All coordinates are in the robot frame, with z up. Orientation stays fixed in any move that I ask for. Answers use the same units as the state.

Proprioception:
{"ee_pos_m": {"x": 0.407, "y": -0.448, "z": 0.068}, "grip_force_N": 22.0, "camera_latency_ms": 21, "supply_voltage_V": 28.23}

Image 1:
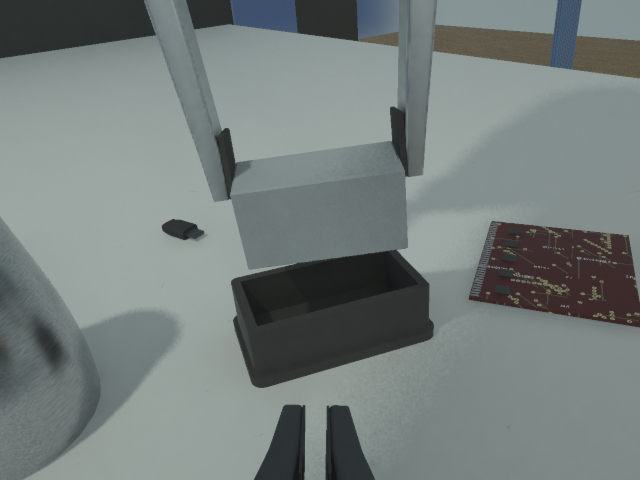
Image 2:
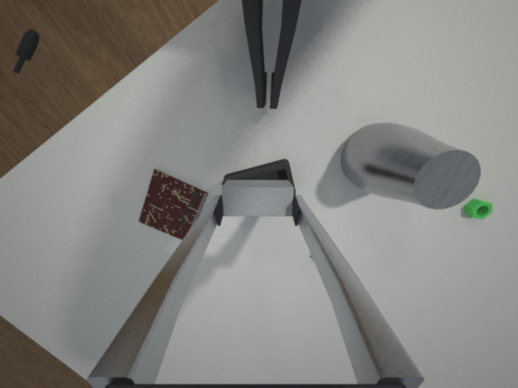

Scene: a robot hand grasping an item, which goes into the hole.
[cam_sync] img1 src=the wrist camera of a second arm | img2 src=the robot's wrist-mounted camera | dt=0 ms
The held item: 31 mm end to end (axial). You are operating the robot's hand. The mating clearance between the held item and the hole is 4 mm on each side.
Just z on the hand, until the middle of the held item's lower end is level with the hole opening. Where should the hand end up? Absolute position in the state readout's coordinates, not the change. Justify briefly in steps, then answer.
Now at {"x": 0.407, "y": -0.448, "z": 0.068}
Move by {"x": 0.000, "y": 0.000, "z": -0.022}
x: 0.407 + 0.000 = 0.407
y: -0.448 + 0.000 = -0.448
z: 0.068 - 0.022 = 0.046
Answer: {"x": 0.407, "y": -0.448, "z": 0.046}
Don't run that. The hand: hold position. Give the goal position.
{"x": 0.407, "y": -0.448, "z": 0.068}
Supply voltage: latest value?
28.23 V
